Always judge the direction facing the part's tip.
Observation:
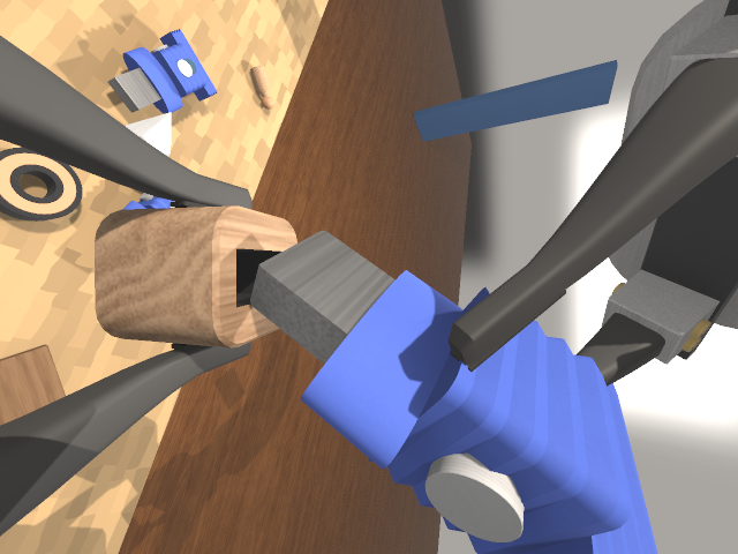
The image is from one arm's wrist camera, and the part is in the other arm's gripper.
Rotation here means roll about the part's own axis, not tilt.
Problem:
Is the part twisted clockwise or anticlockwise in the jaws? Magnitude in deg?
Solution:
Anticlockwise, 28.6 deg

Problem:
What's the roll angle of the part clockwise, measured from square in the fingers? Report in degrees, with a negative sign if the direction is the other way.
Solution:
-28.6

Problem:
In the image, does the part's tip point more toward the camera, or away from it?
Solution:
Away
